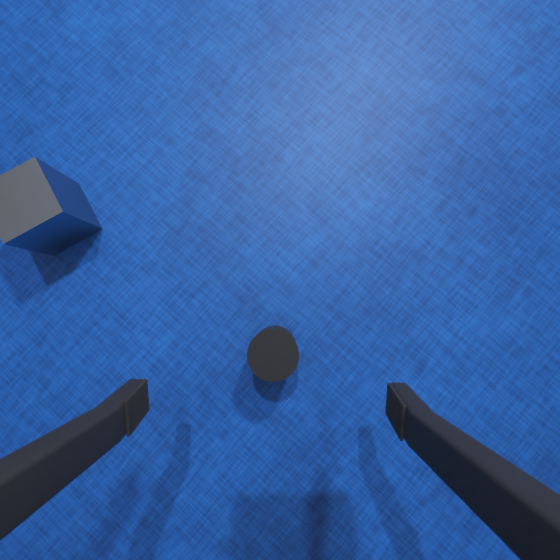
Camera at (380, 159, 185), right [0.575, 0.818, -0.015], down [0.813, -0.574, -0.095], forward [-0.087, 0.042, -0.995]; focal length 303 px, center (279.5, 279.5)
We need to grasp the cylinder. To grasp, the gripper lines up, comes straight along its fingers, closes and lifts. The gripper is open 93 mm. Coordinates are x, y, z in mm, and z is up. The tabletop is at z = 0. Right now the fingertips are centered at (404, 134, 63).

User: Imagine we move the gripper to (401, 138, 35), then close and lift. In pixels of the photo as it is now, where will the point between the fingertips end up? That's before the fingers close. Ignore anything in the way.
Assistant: (273, 369)

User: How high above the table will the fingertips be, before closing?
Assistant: 35 mm

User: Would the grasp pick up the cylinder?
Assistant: No.

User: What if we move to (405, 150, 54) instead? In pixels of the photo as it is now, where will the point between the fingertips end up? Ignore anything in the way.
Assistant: (301, 370)

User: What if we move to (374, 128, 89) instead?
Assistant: (192, 351)

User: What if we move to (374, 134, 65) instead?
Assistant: (223, 333)

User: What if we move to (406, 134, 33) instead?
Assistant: (273, 382)

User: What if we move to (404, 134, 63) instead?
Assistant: (266, 396)

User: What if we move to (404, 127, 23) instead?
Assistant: (260, 381)

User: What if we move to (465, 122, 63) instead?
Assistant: (335, 555)

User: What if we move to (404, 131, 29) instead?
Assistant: (266, 379)
